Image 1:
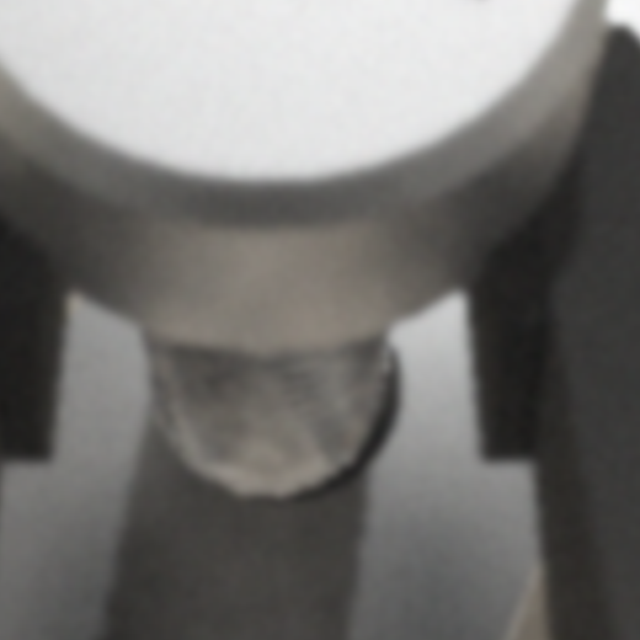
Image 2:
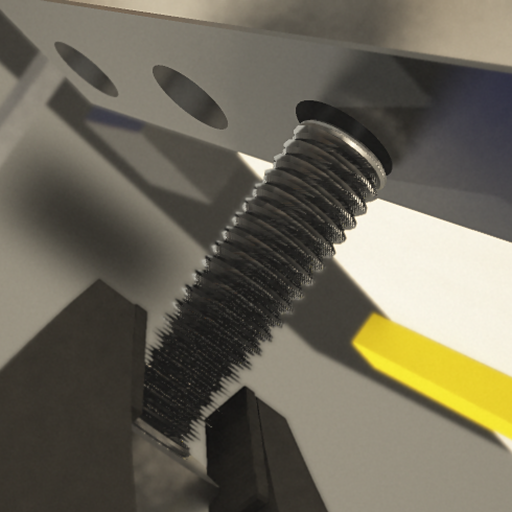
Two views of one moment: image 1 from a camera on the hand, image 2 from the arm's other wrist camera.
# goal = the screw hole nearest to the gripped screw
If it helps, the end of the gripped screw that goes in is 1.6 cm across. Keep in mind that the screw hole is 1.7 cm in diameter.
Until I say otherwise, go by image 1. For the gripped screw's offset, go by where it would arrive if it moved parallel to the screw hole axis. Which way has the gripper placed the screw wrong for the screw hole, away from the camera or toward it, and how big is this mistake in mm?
Toward the camera, 0.7 mm.
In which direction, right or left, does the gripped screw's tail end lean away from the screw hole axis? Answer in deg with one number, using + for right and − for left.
0
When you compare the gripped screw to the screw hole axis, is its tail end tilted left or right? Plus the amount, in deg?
0 degrees
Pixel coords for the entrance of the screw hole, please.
[280, 384]
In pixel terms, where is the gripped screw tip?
[266, 386]
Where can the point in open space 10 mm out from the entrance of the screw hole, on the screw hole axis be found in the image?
[281, 335]
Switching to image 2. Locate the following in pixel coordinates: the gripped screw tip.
[343, 153]
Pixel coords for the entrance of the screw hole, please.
[343, 139]
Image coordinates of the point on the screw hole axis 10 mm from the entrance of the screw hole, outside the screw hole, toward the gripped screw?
[303, 194]
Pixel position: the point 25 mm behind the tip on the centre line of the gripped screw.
[243, 290]
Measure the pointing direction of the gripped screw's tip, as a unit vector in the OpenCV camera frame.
[0.59, -0.81, 0.00]
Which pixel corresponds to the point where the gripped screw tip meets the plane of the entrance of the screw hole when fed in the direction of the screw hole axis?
[350, 144]
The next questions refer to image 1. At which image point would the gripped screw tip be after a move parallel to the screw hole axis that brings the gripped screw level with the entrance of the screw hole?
[266, 394]
